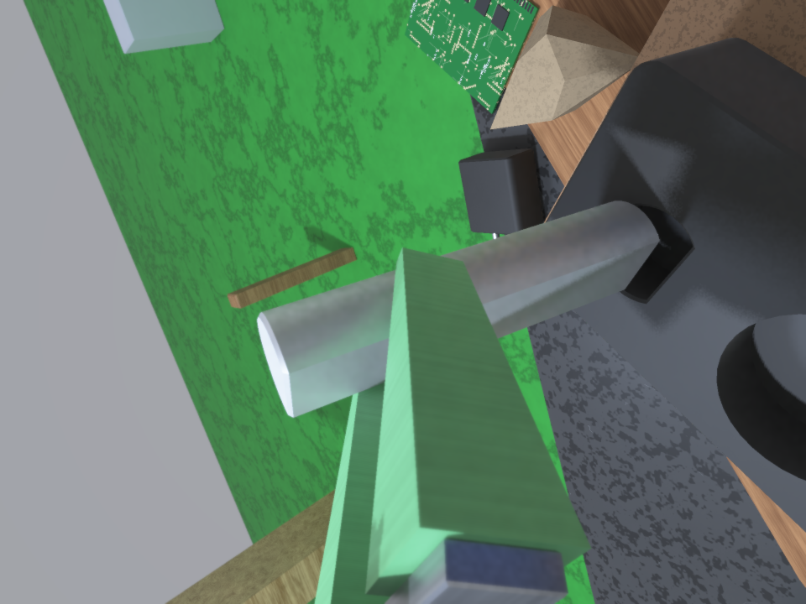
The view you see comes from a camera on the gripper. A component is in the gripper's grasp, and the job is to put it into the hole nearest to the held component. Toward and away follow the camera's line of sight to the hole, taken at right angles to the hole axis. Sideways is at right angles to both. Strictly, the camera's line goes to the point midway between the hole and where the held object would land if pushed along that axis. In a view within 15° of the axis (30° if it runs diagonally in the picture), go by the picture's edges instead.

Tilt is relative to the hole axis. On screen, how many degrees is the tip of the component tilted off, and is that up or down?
9°, down
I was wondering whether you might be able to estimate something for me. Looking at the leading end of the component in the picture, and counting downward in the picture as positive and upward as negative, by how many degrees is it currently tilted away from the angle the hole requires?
+9°
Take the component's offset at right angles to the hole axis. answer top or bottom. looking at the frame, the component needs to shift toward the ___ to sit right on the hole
bottom
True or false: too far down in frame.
False
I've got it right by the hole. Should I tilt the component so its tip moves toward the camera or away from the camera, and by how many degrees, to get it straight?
Tip away from the camera, 11°
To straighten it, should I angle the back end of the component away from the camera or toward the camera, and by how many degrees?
Toward the camera, 11 degrees
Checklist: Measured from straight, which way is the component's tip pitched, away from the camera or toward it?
The tip is pitched 11° toward the camera.
